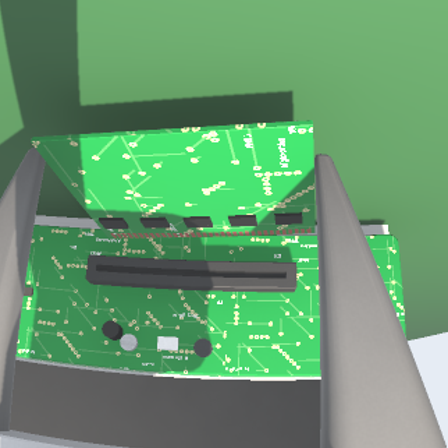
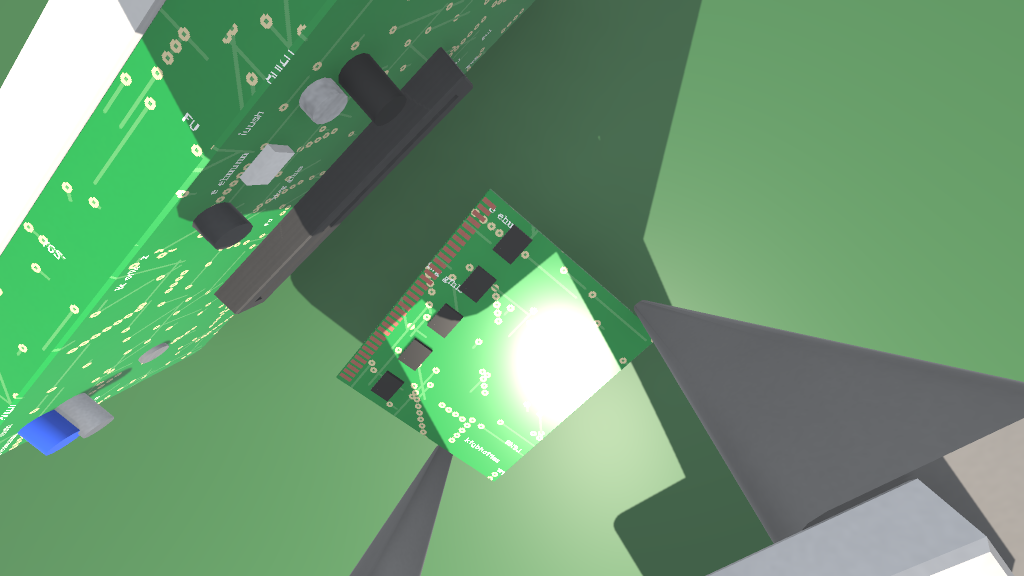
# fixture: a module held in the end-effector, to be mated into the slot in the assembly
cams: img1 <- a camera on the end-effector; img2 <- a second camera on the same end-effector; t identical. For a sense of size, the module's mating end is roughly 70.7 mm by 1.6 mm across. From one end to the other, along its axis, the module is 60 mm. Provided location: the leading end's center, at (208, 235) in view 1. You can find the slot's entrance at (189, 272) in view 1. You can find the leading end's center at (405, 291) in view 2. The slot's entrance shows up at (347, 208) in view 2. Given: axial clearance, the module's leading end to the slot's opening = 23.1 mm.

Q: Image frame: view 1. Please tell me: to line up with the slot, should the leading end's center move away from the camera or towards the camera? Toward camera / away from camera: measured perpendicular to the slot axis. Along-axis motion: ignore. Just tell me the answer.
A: towards
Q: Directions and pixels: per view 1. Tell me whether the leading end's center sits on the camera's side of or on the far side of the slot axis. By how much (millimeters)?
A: 5 mm to the far side
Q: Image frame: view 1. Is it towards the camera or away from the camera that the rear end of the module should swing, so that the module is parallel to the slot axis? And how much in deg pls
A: 7° towards
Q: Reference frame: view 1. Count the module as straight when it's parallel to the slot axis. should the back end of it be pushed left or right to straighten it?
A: right
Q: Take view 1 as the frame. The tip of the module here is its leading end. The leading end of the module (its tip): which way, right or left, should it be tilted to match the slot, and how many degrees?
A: Left, 7°
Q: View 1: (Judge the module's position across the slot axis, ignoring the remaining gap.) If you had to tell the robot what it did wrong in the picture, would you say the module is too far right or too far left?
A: I'd say it's too far right.
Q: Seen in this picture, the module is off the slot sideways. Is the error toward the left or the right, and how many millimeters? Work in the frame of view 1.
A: Toward the right, 9 mm
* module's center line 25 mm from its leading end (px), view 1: (192, 200)
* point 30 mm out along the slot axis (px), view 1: (182, 249)
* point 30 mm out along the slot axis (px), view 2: (435, 302)
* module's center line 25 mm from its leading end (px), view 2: (478, 345)
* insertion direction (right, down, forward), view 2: [-0.65, -0.74, -0.17]
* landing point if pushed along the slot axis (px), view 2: (342, 225)
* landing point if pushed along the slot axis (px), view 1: (211, 254)
